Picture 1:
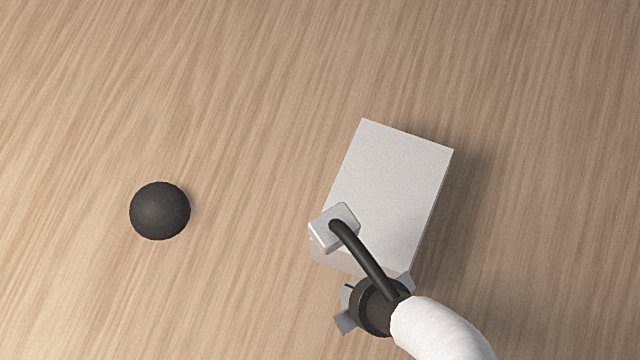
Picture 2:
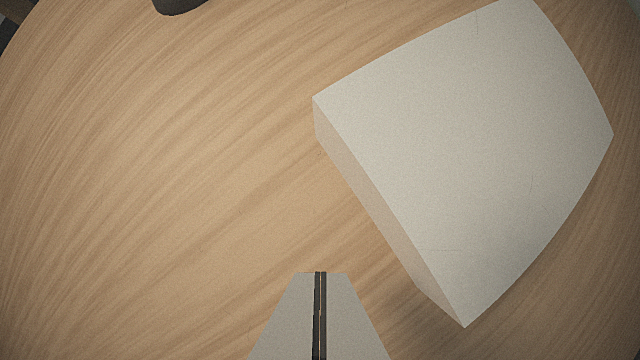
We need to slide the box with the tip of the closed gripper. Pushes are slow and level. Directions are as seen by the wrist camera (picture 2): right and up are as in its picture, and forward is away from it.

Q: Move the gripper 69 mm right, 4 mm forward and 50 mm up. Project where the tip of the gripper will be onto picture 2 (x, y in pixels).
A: (486, 145)

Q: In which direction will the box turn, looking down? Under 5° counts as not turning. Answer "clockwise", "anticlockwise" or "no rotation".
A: no rotation

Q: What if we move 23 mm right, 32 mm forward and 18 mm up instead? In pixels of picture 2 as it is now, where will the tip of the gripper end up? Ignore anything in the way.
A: (368, 218)

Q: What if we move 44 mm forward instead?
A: (320, 249)

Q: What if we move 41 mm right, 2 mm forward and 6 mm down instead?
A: (423, 286)

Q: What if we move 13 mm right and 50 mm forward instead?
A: (345, 246)
